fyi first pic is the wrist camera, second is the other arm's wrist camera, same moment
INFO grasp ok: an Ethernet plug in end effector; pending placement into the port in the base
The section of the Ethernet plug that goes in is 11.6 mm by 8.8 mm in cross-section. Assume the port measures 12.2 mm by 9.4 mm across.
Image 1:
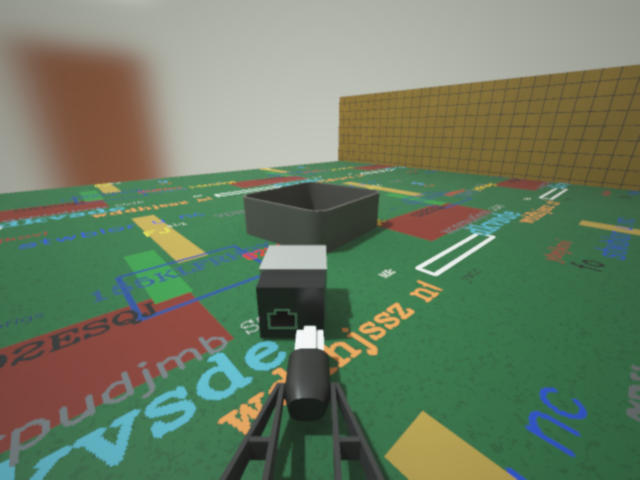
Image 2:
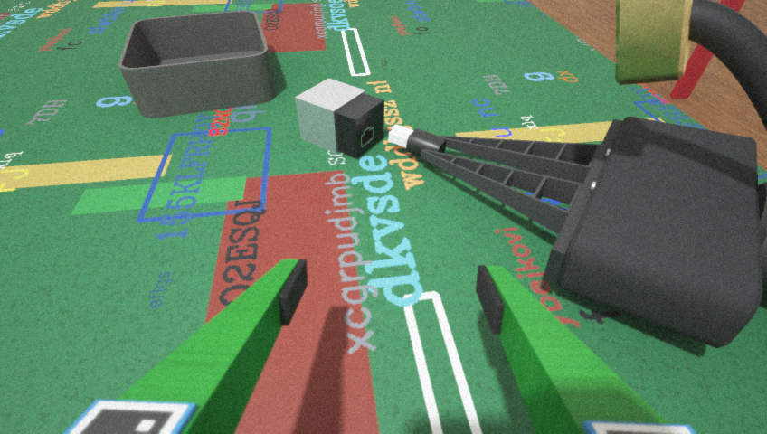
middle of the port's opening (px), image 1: (282, 320)
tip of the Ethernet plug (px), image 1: (310, 336)
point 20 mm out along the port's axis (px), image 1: (276, 349)
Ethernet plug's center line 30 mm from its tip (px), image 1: (307, 392)
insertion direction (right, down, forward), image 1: [0.00, -0.36, 0.93]
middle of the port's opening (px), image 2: (367, 137)
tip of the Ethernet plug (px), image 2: (393, 133)
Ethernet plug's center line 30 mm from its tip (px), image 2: (432, 147)
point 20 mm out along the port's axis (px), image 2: (392, 147)
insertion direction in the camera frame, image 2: [-0.83, -0.39, 0.39]
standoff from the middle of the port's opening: 11.7 mm
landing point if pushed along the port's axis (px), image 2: (378, 127)
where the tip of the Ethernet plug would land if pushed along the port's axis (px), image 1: (311, 320)
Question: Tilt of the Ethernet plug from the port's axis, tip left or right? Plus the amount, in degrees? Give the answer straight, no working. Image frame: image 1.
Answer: 0.0°
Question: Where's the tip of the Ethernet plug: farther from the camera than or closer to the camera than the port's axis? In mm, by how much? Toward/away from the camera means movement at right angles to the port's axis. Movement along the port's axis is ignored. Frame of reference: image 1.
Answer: closer, 2.2 mm
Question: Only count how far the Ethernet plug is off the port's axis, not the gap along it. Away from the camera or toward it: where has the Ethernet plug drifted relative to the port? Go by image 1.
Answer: Toward it
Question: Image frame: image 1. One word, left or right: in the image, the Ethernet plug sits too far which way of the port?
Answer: right
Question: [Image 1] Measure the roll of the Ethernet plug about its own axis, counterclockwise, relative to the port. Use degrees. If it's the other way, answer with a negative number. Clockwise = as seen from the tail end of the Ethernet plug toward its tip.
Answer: 0.0
